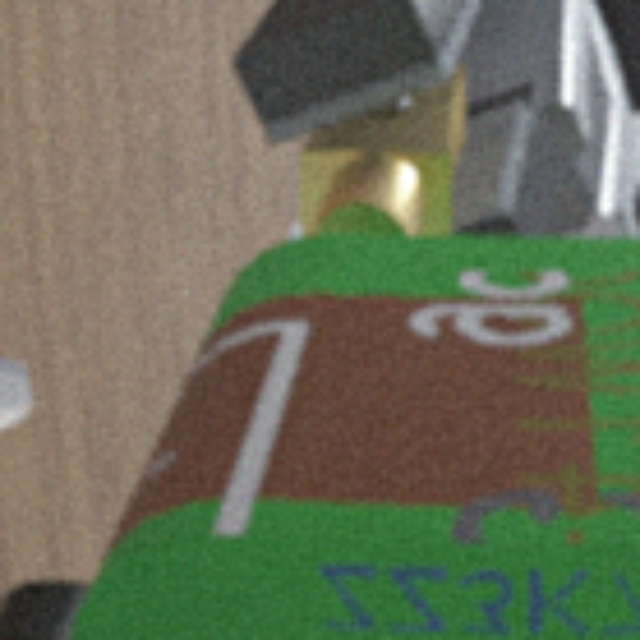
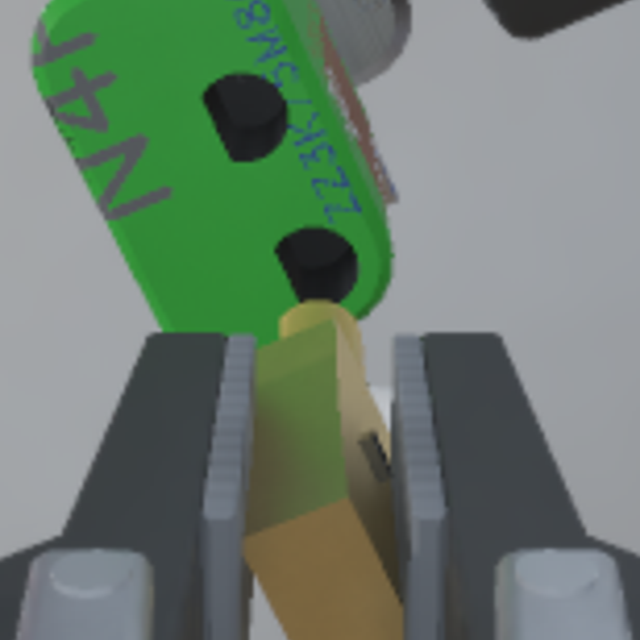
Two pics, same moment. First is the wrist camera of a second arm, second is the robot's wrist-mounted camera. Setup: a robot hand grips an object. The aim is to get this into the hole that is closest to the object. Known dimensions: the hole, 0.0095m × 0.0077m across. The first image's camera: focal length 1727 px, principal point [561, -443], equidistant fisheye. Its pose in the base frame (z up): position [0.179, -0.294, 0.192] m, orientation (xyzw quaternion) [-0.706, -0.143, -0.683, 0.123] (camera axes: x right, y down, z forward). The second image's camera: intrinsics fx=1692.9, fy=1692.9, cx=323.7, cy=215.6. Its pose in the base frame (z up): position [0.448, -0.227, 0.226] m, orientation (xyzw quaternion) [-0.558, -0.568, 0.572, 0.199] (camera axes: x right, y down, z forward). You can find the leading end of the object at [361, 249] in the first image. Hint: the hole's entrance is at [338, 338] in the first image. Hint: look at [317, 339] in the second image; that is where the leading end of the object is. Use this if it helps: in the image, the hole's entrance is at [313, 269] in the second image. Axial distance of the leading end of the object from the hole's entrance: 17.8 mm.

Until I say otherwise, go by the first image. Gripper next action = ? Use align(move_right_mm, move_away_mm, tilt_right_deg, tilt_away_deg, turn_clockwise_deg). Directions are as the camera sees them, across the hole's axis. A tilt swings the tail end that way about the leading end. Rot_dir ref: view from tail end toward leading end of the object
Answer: align(0.1, 0.0, 0, 0, 0)
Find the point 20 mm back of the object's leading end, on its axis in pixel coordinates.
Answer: [382, 172]
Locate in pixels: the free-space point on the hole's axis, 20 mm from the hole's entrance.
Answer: [364, 240]
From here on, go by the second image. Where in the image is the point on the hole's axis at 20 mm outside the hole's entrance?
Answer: [317, 348]
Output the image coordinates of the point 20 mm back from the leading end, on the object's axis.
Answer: [322, 438]
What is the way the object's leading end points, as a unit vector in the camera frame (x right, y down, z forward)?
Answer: [-0.02, -0.34, 0.94]
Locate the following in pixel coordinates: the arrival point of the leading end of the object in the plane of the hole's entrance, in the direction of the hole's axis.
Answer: [314, 269]
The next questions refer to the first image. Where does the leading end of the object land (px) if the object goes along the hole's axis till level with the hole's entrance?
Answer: [337, 337]
